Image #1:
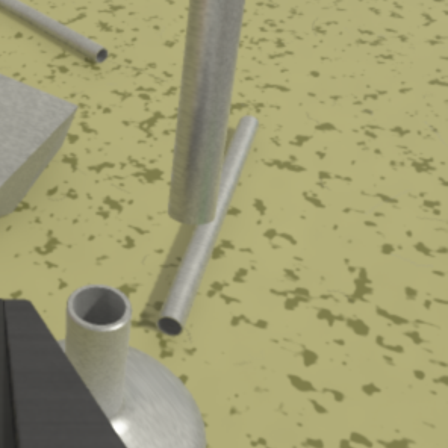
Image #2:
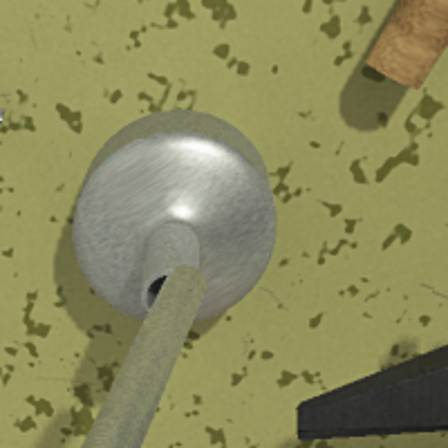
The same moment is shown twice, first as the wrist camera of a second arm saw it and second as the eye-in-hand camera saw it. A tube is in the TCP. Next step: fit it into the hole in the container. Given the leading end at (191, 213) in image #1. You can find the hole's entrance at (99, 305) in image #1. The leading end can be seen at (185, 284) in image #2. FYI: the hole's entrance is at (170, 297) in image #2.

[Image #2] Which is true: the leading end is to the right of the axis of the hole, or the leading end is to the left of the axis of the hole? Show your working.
Leading end at (185, 284), hole at (170, 297)
Gap along the axis ≈ 28.3 mm
Pushed straight in, it lands at (186, 234)
Its miss has a component of 14.0 px to the right
Scale that way ≈ 4.33 px/mm
Offset = 14.0 / 4.33 = 3.2 mm
Final answer: Right
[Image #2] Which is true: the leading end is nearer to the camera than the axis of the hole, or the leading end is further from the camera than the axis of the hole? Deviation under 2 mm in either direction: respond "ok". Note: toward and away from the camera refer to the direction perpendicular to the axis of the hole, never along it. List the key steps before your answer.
Image #2: leading end at (185, 284), hole at (170, 297)
Image #1: leading end at (191, 213), hole at (99, 305)
Let g be the gap along the axis, d the offset away from image #2's camera, and s the offset to the right in image #2
s ≈ 3.2 mm
In image #2 it looks -2.6 mm out along the axis: 0.41 g + 0.91 d - 0.01 s = -2.6
In image #1 it looks 18.5 mm out along the axis: 0.7 g - 0.07 d - 0.71 s = 18.5
Solving: g = 28.1 mm, d = -15.5 mm
Final answer: Nearer
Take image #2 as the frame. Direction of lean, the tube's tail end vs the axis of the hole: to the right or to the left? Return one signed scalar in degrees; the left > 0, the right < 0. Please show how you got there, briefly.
Leading end at (185, 284)
50 mm back along its center line: (132, 402)
If it were straight, that would be at (184, 407)
The difference has a component of 52.2 px to the left
At about 6.08 px/mm, that's 52.2 / 6.08 = 8.6 mm
Its tail end leans asin(8.6 / 50) = 10° that way, so its leading end points to the right
Final answer: 10
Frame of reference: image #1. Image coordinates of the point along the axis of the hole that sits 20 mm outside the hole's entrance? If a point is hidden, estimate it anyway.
(103, 235)
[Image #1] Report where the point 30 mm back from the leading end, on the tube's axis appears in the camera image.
(210, 56)
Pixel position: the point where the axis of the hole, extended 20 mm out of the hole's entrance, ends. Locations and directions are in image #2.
(168, 334)
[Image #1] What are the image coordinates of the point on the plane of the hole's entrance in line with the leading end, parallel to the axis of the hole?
(174, 319)
